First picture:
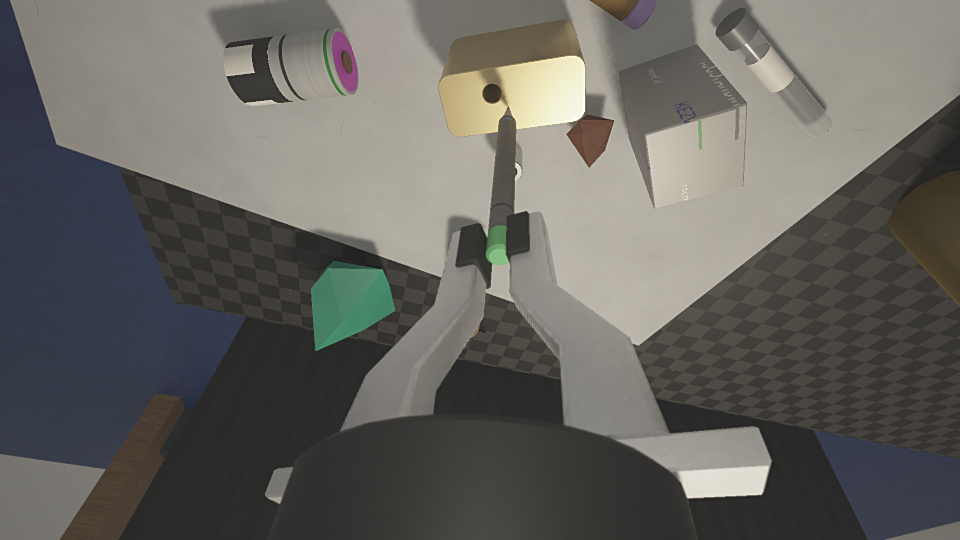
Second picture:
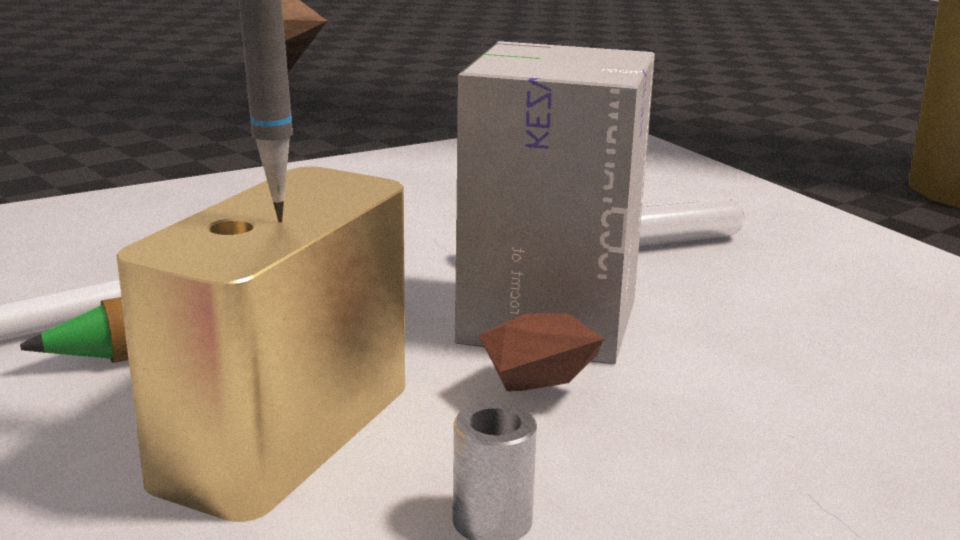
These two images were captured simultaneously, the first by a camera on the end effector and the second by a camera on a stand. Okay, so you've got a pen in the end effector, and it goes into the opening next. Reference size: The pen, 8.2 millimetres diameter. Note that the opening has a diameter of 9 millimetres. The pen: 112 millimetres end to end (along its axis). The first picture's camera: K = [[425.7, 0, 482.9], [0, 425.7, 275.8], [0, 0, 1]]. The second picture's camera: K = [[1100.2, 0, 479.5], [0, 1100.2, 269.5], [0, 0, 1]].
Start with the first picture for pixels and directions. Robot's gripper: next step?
Swing the pen's rear end 2.5° away from the camera, pivoting on its leading end. Shift the pen 8 mm left and 6 mm toward the camera. Then slide it straight in.
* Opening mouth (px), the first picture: [492, 93]
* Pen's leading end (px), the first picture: [508, 107]
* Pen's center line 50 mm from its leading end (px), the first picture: [505, 156]
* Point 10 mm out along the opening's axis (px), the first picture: [491, 103]
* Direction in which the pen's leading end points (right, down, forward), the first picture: [0.07, -0.68, 0.73]
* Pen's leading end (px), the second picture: [280, 221]
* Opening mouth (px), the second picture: [231, 226]
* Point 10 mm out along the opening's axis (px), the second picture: [227, 180]
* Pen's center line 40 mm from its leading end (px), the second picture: [263, 30]
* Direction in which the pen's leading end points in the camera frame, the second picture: [0.02, 0.93, 0.37]
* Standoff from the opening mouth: 0 mm
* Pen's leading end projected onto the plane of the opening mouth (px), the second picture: [280, 222]
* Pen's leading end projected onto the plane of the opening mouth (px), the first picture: [508, 107]
